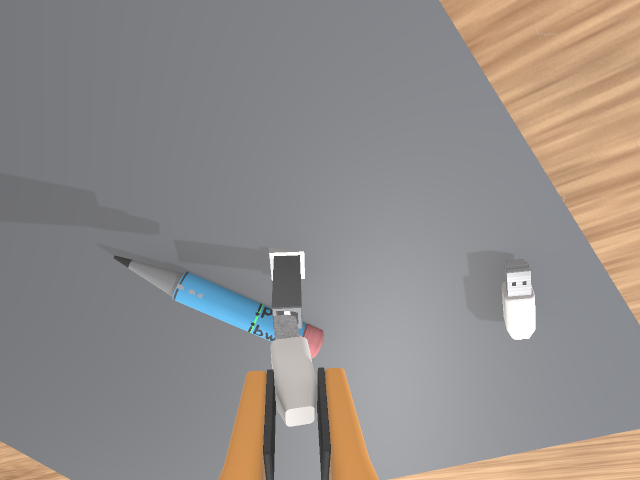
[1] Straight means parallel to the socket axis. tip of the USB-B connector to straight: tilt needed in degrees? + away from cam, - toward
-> -6°

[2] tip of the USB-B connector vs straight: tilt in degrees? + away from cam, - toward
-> +6°

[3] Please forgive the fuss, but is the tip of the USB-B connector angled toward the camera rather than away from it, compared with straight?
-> No

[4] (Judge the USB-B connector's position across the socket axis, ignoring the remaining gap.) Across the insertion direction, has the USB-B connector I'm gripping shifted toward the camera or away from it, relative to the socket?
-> It has shifted toward the camera.

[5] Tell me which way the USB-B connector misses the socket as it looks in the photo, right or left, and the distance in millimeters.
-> Left, 0.9 millimeters

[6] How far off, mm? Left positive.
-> 0.9 mm

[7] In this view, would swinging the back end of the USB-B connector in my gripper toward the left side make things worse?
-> No

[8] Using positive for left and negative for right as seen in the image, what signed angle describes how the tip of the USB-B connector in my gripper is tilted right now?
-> 7°
